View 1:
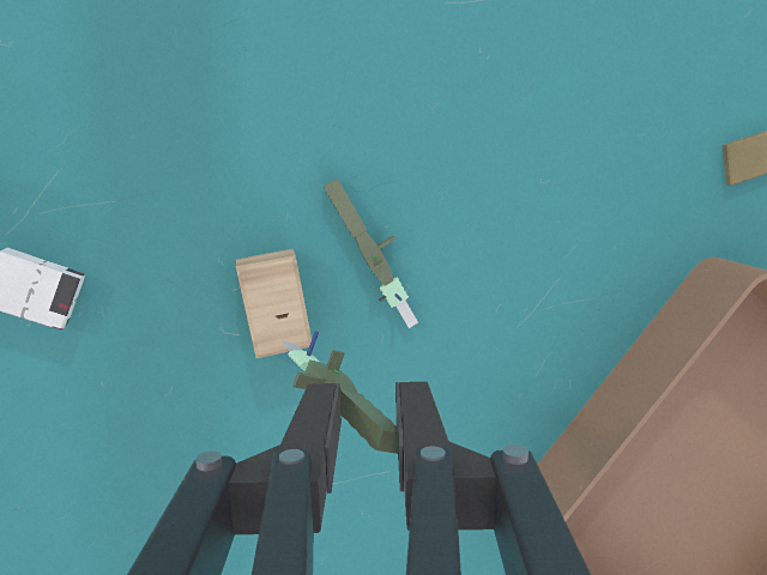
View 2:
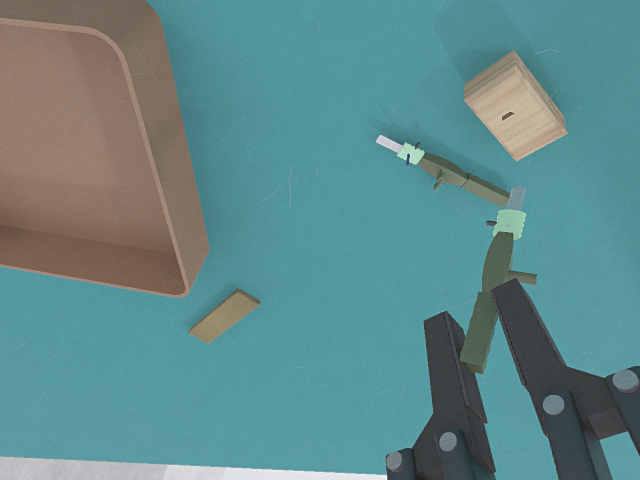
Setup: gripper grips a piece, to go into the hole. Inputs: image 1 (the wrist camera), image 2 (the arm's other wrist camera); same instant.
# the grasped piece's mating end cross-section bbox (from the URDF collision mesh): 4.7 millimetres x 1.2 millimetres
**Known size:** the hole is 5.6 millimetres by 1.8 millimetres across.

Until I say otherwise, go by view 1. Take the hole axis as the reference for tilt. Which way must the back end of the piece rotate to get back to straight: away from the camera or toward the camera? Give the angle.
Toward the camera, 3°
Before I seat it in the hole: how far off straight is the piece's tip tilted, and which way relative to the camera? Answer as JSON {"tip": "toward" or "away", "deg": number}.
{"tip": "toward", "deg": 3}
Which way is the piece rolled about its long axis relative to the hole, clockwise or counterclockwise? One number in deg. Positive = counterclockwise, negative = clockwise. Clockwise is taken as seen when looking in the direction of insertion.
-31
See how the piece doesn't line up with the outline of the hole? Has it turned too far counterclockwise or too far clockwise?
clockwise
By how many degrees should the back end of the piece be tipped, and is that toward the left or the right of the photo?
14°, toward the left.
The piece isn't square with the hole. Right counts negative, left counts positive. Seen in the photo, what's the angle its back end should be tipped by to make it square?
14°
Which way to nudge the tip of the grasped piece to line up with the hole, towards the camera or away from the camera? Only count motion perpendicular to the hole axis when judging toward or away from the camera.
away
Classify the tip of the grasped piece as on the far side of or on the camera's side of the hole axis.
camera's side
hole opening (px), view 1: x=282, y=316
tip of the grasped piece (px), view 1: x=288, y=343
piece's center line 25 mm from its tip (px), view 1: x=316, y=371
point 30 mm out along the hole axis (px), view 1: x=288, y=341
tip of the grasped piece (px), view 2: x=519, y=187
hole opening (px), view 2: x=507, y=115
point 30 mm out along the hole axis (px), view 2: x=511, y=160
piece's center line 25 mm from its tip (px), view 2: x=504, y=242
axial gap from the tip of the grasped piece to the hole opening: 41.9 mm
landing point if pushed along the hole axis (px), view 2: x=512, y=121
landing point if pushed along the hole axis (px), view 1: x=280, y=308
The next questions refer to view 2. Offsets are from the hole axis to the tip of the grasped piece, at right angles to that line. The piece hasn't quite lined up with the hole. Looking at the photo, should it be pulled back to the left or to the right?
It should be pulled back to the left.
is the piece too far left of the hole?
no
